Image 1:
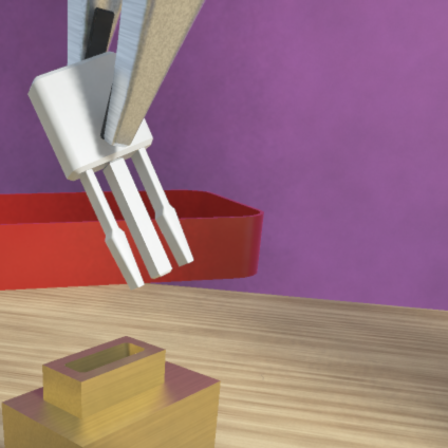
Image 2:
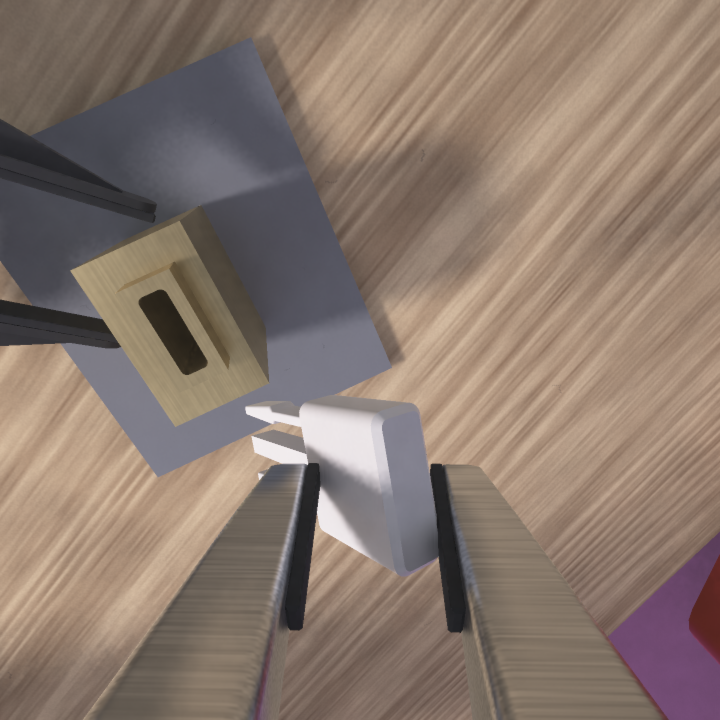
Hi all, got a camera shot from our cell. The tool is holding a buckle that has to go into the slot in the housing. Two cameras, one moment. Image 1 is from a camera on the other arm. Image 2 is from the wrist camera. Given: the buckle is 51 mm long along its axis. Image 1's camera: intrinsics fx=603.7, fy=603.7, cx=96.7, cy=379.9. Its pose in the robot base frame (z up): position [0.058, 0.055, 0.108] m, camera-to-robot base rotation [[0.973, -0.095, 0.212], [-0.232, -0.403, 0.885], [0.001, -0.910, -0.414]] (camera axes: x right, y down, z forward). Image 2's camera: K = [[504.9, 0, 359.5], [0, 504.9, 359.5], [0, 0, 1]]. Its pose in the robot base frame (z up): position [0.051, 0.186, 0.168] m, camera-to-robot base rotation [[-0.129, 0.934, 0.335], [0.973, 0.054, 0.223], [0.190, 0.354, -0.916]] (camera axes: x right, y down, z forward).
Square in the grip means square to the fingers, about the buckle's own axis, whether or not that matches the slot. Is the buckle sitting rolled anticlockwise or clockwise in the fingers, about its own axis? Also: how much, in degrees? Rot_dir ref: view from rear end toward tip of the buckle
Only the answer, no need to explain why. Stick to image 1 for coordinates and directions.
Anticlockwise, 11 degrees
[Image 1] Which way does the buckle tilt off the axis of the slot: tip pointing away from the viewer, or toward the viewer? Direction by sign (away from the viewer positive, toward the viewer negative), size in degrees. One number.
-14
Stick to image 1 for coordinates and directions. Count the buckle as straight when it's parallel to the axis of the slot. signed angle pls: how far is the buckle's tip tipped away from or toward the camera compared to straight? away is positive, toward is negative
-14°
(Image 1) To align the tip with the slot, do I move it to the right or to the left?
Left
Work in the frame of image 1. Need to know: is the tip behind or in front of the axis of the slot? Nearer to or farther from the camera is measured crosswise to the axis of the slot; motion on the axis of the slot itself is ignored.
Behind
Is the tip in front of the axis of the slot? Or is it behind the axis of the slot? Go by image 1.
Behind
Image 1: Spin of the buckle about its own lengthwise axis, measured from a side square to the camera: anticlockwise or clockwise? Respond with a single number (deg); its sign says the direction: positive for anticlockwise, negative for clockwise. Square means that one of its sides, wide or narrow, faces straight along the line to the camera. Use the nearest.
26
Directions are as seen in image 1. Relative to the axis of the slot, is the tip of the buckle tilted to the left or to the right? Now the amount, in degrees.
Right, 26 degrees
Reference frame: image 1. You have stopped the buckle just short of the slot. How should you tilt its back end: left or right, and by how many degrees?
Right, 26°
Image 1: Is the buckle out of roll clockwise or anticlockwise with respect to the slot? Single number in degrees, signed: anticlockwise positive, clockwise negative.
-20
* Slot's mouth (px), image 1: (105, 356)
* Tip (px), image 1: (162, 275)
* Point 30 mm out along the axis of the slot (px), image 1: (106, 213)
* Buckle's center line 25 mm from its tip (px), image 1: (118, 177)
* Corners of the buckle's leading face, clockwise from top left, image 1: (130, 290), (184, 263), (194, 260), (138, 287)
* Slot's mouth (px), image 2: (174, 333)
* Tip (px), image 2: (263, 440)
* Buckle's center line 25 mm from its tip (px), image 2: (317, 458)
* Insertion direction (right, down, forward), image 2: [-0.19, -0.35, 0.92]
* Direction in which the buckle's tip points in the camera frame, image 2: [-0.54, 0.01, 0.84]
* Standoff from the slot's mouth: 11.6 mm
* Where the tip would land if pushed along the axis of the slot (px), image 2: (262, 415)
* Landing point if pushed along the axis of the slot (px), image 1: (160, 320)
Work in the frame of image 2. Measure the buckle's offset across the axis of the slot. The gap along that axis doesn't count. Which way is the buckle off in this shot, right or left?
It's off to the right.
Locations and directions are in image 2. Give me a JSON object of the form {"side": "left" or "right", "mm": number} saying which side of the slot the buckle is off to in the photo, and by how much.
{"side": "right", "mm": 21.8}
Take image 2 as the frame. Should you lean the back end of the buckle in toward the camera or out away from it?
away
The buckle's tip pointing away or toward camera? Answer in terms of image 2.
away
